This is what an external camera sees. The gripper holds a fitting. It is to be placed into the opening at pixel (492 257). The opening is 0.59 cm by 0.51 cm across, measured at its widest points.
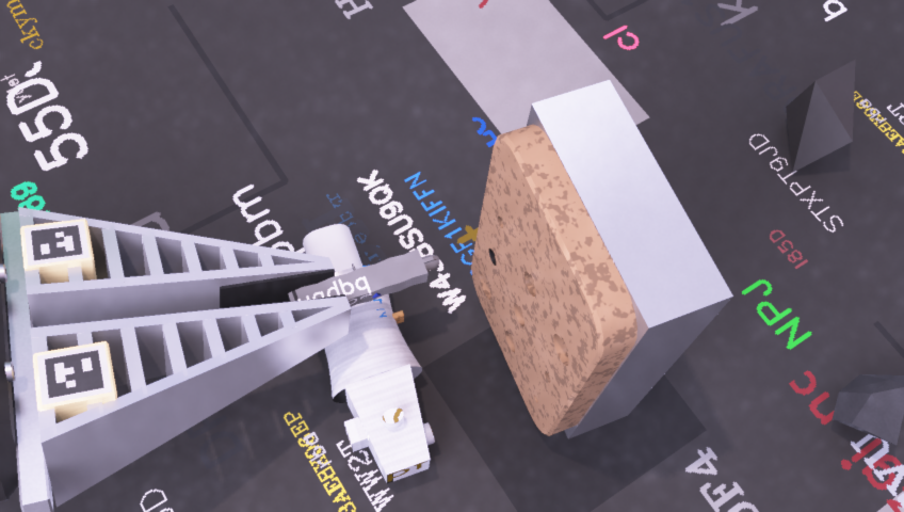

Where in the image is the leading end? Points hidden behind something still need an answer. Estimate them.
[438, 259]

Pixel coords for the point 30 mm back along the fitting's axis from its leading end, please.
[343, 291]

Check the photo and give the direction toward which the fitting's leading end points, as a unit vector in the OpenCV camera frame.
[0.93, -0.31, 0.21]

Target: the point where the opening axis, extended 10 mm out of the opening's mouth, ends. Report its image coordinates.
[461, 267]

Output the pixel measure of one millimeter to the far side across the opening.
0.8

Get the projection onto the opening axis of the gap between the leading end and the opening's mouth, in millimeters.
14.9 mm

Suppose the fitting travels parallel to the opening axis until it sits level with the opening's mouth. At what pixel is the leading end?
[483, 244]

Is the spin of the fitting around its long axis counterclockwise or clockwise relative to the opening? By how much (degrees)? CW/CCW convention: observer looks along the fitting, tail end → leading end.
Hard to tell from this view: somewhere between 17° clockwise and 11° counterclockwise. I'd look again from closer, or from another side.

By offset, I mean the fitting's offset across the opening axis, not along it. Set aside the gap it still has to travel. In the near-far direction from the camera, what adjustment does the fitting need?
Move it nearer the camera.

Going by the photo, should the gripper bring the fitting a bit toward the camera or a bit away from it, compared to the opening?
A bit toward the camera, 5.3 mm.
